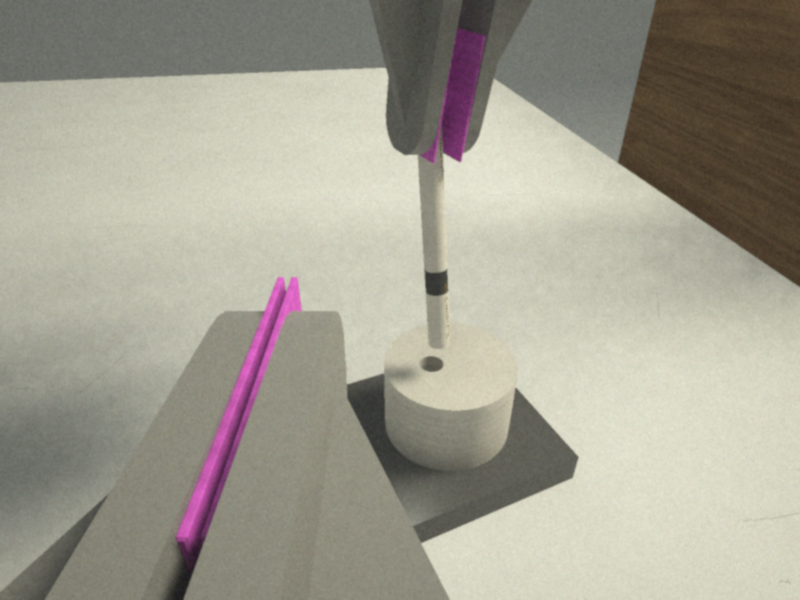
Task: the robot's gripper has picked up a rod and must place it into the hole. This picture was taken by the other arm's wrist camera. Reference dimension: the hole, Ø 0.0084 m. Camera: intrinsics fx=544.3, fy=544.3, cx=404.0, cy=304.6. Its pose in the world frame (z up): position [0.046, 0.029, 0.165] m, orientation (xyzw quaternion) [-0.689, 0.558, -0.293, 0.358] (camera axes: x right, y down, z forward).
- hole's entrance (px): (431, 363)
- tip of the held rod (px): (439, 344)
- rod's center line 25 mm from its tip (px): (436, 275)
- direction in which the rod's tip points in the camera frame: [0.07, 0.89, 0.46]
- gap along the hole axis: 11 mm
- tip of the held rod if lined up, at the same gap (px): (432, 338)
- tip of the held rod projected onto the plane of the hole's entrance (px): (438, 370)
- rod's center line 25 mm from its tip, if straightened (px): (442, 280)

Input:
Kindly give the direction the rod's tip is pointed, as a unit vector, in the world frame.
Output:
[-0.11, -0.10, -0.99]

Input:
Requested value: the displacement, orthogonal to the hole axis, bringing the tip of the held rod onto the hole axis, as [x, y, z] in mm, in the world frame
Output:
[3.0, 2.8, 0.0]

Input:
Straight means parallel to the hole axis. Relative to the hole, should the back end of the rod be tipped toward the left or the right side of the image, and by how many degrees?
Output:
Toward the right side, 5 degrees

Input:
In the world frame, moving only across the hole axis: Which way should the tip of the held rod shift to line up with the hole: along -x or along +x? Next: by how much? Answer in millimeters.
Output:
3 mm +x

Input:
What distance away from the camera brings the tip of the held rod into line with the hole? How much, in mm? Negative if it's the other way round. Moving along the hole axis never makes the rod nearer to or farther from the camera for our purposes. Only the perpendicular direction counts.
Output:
3

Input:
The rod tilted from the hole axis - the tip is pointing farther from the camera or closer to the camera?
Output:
closer

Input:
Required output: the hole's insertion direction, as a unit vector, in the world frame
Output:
[0.00, 0.00, -1.00]
